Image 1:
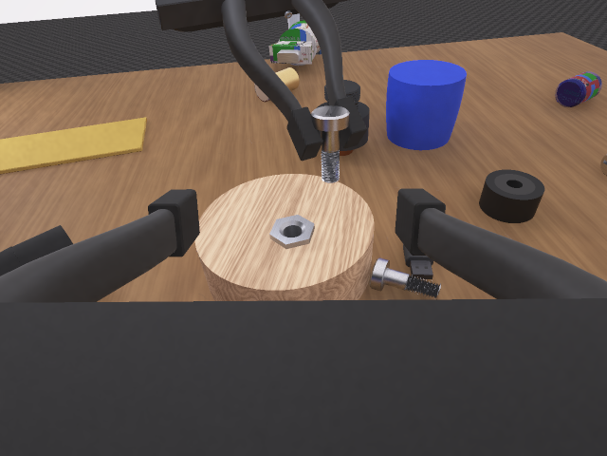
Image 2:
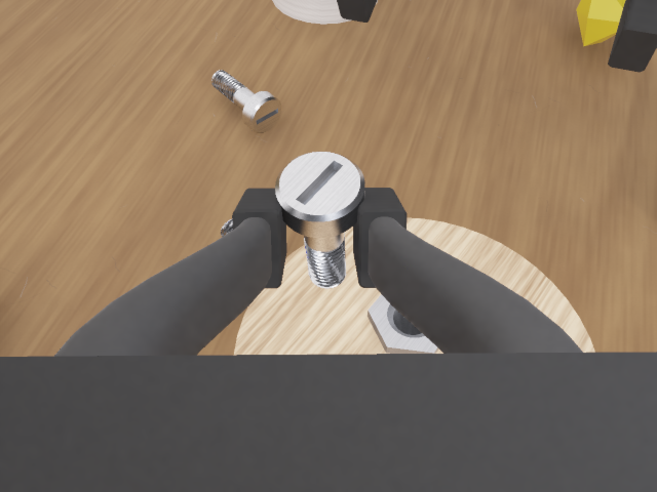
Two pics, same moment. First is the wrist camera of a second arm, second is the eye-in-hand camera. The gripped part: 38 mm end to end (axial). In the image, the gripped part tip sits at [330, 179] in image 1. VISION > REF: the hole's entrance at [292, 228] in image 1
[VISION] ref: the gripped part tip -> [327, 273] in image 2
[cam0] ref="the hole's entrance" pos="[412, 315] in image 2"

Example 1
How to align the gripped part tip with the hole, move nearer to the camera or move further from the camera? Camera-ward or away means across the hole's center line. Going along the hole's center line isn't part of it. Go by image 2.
further
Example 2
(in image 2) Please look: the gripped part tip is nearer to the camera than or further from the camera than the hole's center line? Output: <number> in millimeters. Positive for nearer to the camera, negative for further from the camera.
6
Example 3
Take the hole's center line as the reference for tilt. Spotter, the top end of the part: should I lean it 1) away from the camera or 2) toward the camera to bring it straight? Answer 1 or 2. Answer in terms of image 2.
1
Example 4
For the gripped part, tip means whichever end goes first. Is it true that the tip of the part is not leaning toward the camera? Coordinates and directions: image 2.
Yes
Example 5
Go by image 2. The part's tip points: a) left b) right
b
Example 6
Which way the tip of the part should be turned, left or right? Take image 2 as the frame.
It should be turned to the left.
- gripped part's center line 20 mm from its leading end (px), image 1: [330, 145]
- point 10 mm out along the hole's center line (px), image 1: [290, 215]
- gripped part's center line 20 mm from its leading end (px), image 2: [323, 230]
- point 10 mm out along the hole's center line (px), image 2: [416, 297]
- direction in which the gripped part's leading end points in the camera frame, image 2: [0.04, 0.54, 0.84]
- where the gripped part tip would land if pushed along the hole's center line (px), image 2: [326, 319]
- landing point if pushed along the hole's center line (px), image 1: [330, 214]
